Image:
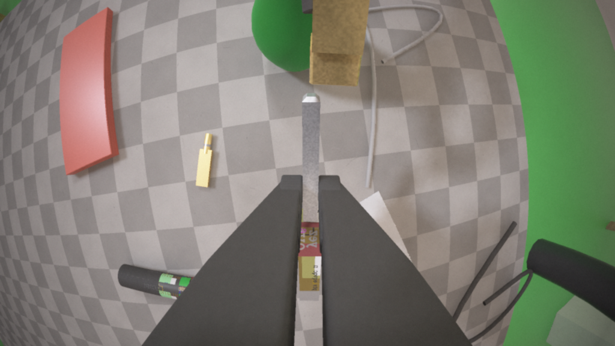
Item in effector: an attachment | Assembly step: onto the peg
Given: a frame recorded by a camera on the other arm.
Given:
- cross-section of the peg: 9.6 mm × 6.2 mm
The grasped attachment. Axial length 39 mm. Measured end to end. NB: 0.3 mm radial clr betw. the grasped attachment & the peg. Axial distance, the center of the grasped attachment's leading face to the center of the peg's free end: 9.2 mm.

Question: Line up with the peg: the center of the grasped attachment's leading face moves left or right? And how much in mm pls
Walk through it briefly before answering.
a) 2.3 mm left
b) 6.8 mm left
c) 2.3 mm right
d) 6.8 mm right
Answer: Leading end at (332, 72), peg at (311, 94)
Gap along the axis ≈ 9.2 mm
Pushed straight on, it lands at (331, 101)
Its miss has a component of 20.2 px right
Scale that way ≈ 2.99 px/mm
Offset = 20.2 / 2.99 = 6.8 mm
Final answer: b

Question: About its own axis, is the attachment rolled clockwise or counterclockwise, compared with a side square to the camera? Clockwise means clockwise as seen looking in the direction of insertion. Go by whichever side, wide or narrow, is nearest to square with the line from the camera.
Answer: Counterclockwise

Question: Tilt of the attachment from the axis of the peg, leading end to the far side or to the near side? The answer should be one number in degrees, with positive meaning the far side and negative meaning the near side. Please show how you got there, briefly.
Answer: If it were straight, the attachment would be seen about 84° from end-on
It's seen about 65° from end-on
Its back end leans 84 - 65 = 19° to the near side, so its leading end points to the far side
Final answer: 19

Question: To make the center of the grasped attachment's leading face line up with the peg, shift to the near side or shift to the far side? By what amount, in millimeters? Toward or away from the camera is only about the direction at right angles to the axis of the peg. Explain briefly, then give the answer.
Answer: Leading end at (332, 72), peg at (311, 94)
Gap along the axis ≈ 9.2 mm
Pushed straight on, it lands at (331, 101)
Its miss has a component of 6.0 px to the near side
Scale that way ≈ 0.62 px/mm
Offset = 6.0 / 0.62 = 9.7 mm
Final answer: Far side, 9.7 mm

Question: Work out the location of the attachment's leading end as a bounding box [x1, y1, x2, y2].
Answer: [309, 61, 358, 87]

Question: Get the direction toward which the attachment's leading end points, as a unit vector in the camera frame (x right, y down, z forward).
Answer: [-0.02, 0.67, 0.75]
